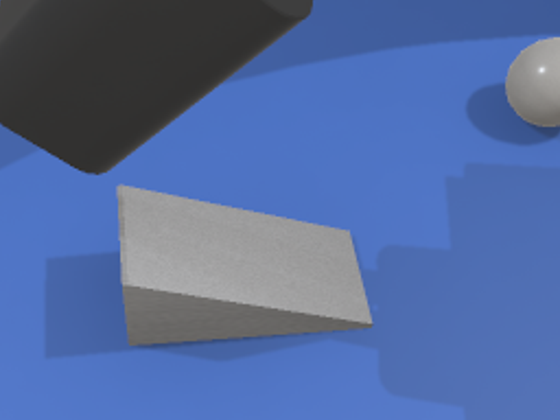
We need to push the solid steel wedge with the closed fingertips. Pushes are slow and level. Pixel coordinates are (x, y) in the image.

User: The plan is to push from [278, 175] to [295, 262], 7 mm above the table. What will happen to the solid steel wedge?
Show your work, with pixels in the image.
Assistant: In the image, it goes mostly down.
The center of mass is at [210, 270]. Projected to the push's height, it's at [209, 281].
The push's line passes right of the center of mass.
Pushing down, right of the center of mass, turns it clockwise.
Answer: It slides, and turns clockwise by about 25° (seen from above).
